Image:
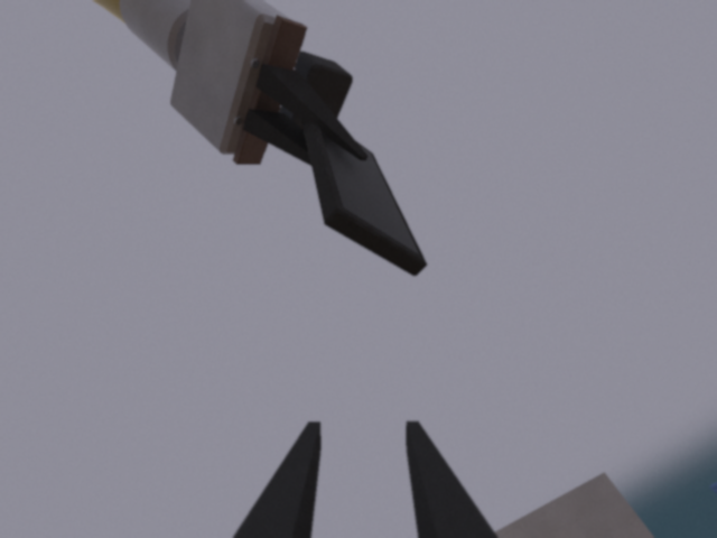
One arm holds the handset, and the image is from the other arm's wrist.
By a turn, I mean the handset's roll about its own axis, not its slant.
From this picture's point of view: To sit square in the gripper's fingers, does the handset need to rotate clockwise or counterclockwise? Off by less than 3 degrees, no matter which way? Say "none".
counterclockwise
